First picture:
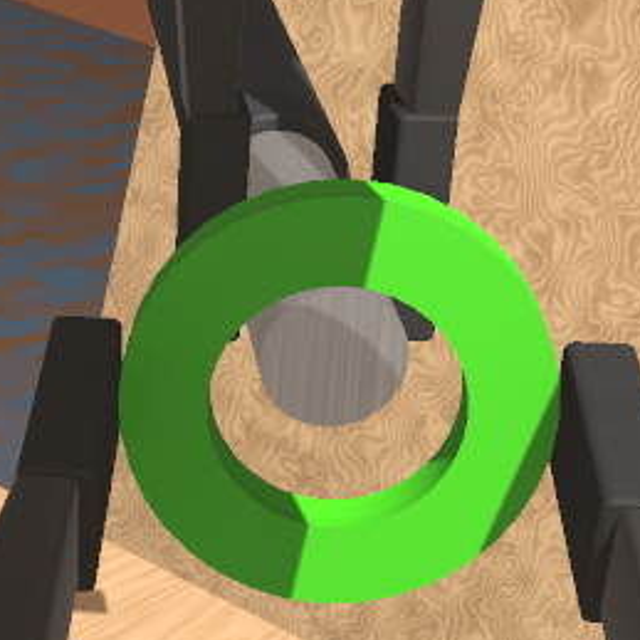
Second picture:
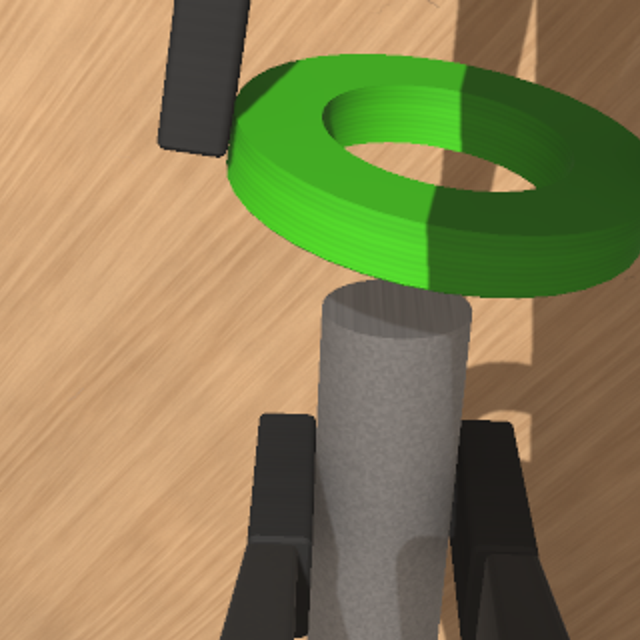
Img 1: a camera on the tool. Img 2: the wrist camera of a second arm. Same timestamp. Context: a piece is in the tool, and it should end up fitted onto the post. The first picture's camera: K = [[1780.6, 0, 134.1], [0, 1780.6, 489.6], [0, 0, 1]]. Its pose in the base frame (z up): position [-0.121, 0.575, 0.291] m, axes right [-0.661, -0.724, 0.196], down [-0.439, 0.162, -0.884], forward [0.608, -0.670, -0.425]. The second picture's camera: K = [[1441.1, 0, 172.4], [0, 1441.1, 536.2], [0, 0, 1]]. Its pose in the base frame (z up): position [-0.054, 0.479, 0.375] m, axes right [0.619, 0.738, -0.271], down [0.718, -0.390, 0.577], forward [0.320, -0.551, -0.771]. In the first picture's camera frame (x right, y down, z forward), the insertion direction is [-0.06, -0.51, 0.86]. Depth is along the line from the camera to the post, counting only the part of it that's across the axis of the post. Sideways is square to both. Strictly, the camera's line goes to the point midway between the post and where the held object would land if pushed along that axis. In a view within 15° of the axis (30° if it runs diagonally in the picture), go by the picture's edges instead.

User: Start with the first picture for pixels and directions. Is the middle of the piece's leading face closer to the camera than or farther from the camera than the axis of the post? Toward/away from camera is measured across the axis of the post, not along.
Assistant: Closer

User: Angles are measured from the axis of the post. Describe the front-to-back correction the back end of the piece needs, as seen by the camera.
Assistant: Leaning away from the camera

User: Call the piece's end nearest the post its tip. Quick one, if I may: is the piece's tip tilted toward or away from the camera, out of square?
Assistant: Away

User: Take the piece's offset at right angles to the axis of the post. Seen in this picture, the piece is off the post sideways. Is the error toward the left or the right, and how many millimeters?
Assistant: Toward the left, 1 mm
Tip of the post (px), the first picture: [334, 360]
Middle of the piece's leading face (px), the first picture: [335, 386]
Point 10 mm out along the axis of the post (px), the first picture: [348, 399]
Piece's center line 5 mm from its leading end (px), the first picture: [336, 403]
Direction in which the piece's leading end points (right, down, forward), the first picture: [0.08, -0.42, 0.90]
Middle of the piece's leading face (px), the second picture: [433, 194]
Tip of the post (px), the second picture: [396, 307]
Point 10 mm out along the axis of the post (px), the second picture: [402, 227]
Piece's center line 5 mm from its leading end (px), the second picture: [443, 152]
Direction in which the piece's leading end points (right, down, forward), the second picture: [-0.11, 0.78, 0.62]
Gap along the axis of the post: 16 mm
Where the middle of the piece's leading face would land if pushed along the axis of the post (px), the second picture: [421, 323]
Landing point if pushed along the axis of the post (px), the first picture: [314, 325]

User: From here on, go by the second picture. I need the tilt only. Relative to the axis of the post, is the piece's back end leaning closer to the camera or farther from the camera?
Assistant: Closer

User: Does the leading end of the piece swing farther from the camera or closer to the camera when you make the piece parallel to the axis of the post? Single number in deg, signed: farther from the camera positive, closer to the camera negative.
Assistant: -5
